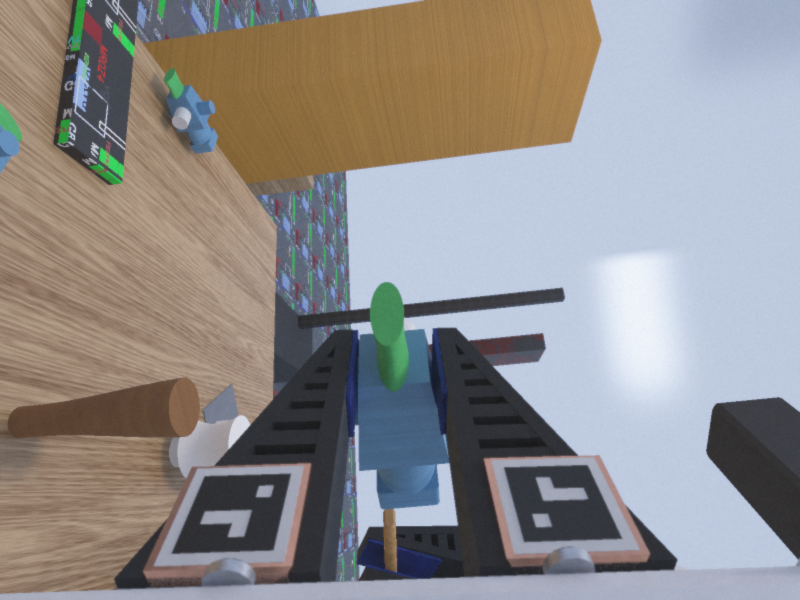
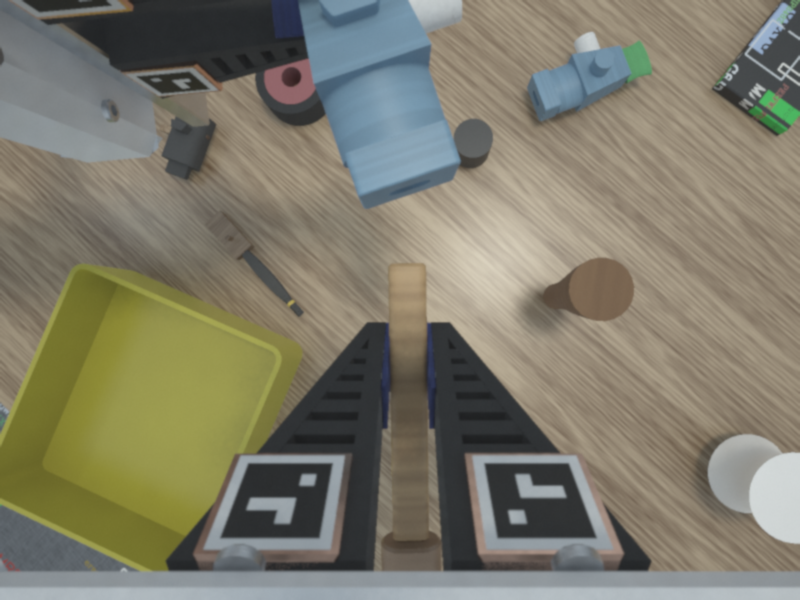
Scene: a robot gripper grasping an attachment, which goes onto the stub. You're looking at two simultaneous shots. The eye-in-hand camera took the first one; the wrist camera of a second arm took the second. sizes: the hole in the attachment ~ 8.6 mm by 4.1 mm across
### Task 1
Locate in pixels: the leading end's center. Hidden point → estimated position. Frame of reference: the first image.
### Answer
(408, 472)
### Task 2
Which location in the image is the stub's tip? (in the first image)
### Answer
(389, 516)
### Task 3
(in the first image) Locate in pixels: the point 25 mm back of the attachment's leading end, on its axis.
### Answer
(400, 415)
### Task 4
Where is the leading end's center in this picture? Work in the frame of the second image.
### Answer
(409, 187)
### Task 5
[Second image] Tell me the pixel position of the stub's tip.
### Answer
(407, 263)
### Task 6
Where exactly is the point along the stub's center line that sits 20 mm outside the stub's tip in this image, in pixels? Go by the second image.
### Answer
(405, 164)
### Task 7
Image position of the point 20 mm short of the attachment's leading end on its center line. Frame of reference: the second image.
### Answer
(376, 89)
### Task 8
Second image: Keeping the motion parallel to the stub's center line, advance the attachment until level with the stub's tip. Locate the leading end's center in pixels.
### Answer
(410, 263)
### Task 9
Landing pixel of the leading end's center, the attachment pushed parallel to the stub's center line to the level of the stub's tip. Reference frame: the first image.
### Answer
(408, 514)
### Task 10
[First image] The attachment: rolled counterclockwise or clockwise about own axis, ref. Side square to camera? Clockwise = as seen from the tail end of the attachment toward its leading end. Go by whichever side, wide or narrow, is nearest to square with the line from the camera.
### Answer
clockwise
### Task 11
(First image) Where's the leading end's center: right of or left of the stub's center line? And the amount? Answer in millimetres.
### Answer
5.4 mm right
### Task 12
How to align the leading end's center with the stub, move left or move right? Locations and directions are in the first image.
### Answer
left
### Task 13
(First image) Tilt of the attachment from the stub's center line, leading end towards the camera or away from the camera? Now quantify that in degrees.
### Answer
18° away
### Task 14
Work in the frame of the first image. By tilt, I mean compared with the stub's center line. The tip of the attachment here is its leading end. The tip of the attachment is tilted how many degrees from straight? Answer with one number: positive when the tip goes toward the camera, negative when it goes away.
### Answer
-18°
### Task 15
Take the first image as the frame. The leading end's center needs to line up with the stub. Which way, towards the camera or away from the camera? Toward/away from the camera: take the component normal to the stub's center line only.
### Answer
towards
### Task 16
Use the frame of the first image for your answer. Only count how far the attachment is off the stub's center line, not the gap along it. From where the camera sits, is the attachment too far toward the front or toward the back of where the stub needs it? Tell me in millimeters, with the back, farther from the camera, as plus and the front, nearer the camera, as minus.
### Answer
+0.7 mm
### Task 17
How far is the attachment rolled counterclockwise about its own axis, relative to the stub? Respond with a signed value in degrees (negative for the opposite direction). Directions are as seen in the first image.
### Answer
-1
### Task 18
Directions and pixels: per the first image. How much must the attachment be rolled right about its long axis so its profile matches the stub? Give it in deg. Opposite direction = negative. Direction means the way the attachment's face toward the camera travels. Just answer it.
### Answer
+1
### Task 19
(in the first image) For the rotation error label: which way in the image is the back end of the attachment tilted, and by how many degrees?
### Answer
Left, 4°
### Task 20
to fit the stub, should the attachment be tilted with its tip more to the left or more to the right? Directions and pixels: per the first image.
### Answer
left
